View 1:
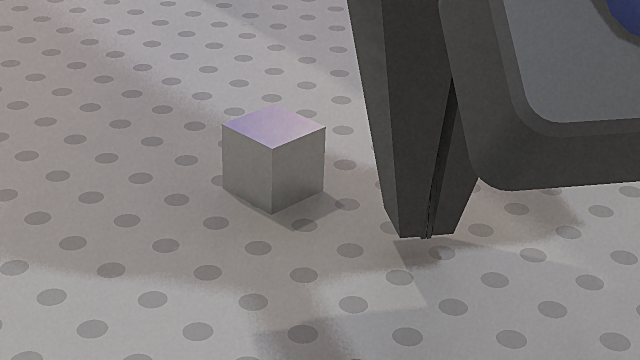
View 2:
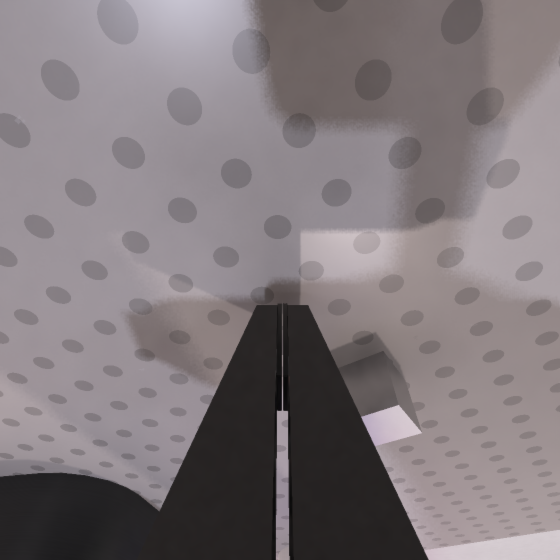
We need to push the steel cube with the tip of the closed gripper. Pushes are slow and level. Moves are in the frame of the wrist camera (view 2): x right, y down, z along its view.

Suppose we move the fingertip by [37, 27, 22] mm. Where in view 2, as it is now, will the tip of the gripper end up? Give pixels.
[384, 389]

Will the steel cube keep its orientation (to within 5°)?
No.

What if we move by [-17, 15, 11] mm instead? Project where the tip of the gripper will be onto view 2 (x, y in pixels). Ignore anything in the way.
[229, 362]
